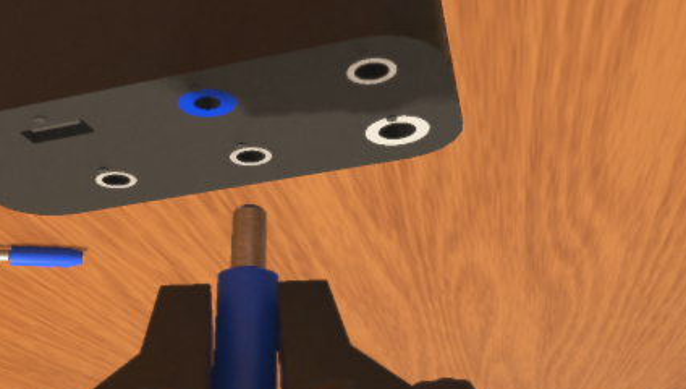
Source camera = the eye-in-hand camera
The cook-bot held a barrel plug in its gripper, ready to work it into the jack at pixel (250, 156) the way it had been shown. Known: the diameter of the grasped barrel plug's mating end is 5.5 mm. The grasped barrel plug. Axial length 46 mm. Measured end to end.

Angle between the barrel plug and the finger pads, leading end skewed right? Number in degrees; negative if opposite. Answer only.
3

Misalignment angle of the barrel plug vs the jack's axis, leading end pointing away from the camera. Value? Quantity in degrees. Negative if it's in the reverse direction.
0

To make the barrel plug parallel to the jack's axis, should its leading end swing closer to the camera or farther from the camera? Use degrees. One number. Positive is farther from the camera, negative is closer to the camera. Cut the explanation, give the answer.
0

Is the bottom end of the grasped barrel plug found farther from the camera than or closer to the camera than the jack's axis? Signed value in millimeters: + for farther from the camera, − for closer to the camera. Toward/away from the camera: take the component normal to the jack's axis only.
-21.5

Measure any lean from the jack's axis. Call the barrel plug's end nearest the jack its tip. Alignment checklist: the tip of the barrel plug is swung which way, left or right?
right
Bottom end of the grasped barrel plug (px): [250, 208]
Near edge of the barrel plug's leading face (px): [249, 204]
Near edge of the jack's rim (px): [250, 150]
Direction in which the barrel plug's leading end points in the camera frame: [0.02, -0.85, 0.52]
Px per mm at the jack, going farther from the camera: 2.2

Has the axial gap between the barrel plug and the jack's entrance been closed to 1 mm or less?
No
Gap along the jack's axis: 19.1 mm
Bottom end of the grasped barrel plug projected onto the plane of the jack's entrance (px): [246, 103]
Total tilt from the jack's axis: 3°
